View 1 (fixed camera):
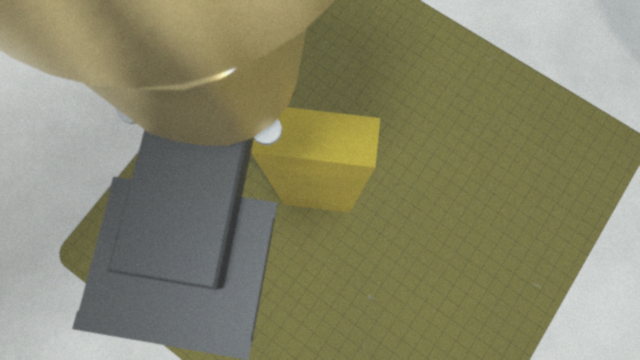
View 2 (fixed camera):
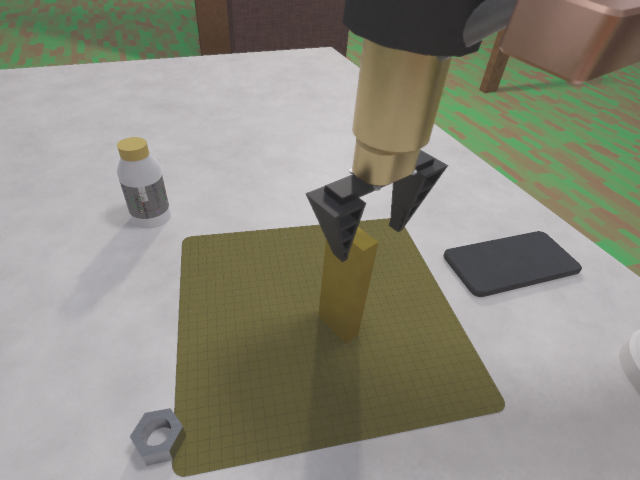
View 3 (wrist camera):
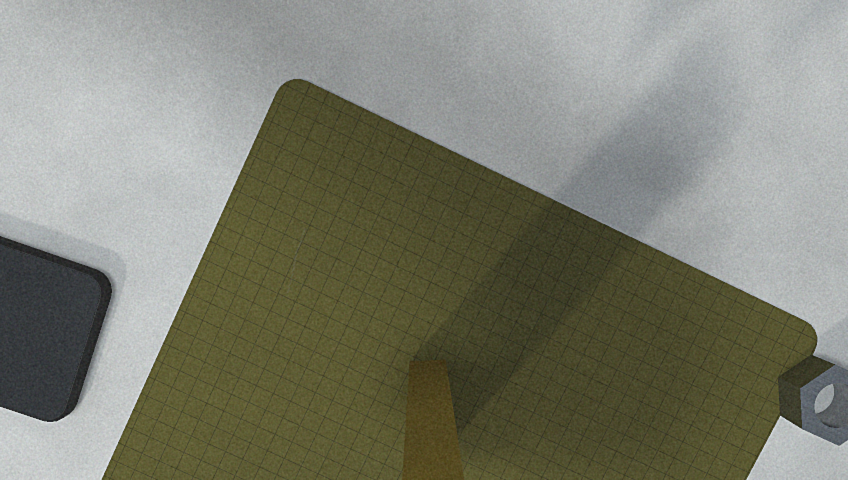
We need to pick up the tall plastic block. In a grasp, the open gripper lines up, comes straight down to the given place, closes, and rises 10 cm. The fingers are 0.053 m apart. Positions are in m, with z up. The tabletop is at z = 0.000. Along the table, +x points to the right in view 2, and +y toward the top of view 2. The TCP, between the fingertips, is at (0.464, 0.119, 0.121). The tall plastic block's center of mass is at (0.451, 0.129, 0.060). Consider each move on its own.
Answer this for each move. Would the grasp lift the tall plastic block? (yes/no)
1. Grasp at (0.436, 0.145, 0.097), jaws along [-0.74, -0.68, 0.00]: yes
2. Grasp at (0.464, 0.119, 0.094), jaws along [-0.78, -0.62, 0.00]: yes
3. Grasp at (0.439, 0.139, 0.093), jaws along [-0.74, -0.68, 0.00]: yes
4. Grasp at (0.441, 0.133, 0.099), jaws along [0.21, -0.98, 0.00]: no
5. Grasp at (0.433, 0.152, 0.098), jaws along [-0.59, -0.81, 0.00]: no
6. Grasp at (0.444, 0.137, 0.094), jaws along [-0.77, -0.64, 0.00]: yes
